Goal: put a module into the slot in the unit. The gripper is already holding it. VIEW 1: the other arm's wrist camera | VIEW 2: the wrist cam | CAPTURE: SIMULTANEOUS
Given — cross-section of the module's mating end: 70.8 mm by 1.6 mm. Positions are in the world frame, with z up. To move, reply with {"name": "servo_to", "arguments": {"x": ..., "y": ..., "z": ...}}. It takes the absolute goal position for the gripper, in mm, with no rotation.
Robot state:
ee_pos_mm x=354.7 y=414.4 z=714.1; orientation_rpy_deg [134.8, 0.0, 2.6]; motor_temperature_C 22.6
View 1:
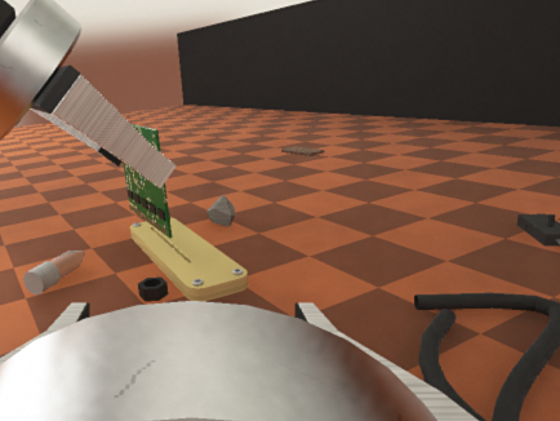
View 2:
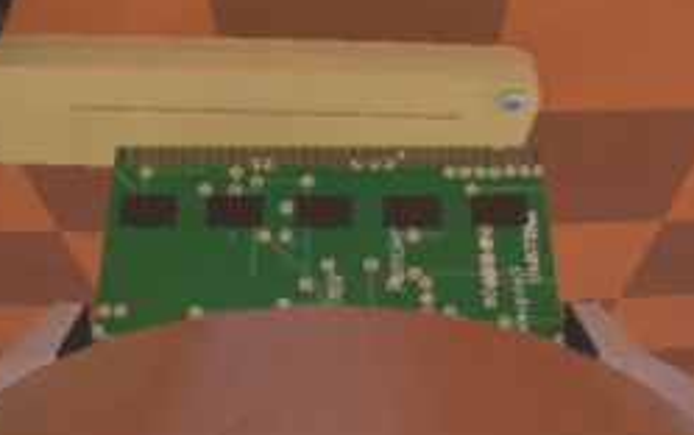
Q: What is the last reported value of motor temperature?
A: 22.6 C
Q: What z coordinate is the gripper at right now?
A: 714.1 mm
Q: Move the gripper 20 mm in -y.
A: {"name": "servo_to", "arguments": {"x": 354.7, "y": 394.4, "z": 714.1}}
